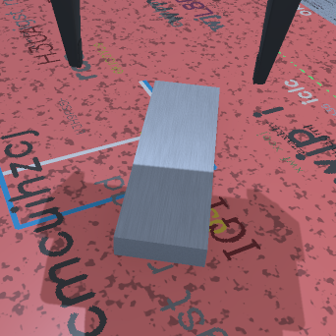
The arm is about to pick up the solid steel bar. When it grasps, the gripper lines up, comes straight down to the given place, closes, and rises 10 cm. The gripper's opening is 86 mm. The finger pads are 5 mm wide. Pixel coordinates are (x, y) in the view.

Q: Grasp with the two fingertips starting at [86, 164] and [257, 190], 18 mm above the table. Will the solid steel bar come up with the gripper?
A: No
